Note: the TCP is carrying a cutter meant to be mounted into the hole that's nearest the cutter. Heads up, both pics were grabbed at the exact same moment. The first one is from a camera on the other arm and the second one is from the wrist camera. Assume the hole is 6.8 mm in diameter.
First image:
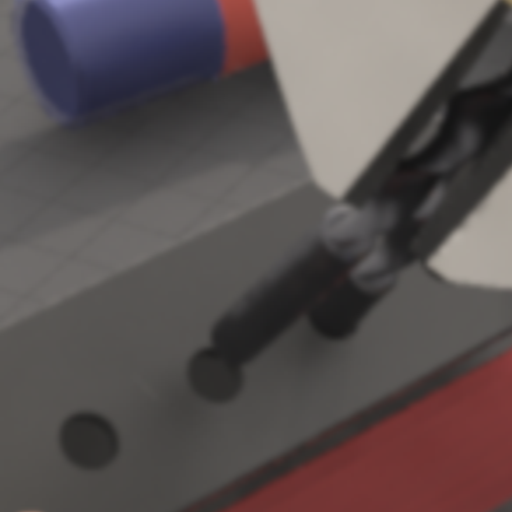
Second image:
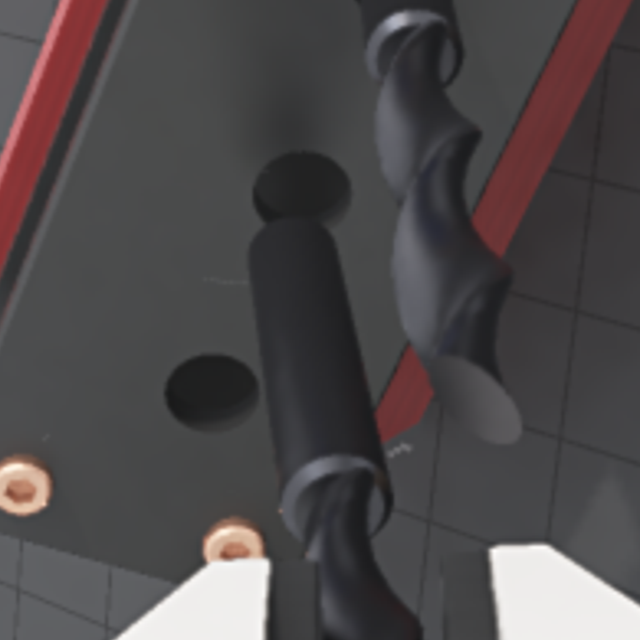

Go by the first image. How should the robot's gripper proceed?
Swing the cutter's rear end 5 degrees left, pivoting on its leading end. Move the cutter 0.7 mm right and 0.6 mm down in the image. Then slide it straight in.
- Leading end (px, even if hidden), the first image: (232, 342)
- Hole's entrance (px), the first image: (215, 374)
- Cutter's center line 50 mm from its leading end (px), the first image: (459, 130)
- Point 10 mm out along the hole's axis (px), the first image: (244, 340)
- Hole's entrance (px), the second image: (302, 194)
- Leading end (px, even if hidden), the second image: (291, 252)
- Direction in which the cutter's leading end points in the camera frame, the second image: [-0.13, -0.37, 0.92]
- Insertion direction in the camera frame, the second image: [-0.06, -0.42, 0.91]
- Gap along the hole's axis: 7.9 mm
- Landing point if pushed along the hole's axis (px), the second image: (289, 193)
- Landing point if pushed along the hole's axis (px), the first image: (210, 369)

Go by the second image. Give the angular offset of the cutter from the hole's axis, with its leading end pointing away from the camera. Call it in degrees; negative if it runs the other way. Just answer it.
3
